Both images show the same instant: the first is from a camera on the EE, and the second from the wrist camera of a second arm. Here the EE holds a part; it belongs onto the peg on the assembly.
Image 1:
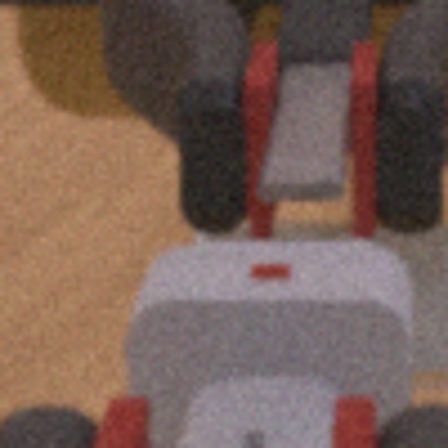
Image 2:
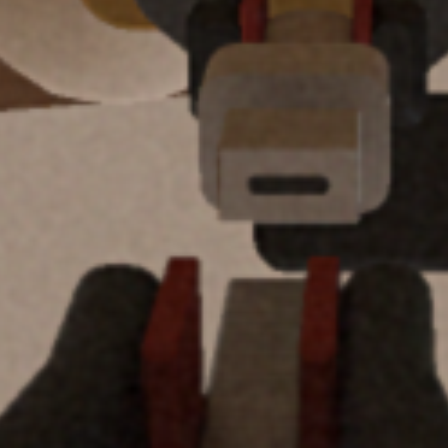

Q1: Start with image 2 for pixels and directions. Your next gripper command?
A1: It's lined up and straight, so push it straight on.
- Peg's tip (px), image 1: (300, 192)
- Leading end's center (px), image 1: (287, 287)
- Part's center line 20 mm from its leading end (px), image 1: (275, 366)
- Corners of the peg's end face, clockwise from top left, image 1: (257, 182), (344, 182), (344, 201), (257, 202)
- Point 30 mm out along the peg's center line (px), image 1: (286, 289)
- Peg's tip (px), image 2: (273, 287)
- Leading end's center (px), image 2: (288, 185)
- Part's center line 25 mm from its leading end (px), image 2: (297, 117)
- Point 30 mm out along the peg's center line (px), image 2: (288, 183)
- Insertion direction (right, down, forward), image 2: [0.00, 0.38, -0.92]
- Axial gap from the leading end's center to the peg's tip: 29.4 mm
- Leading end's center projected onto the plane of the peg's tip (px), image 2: (273, 287)
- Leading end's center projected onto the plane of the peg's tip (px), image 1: (301, 192)
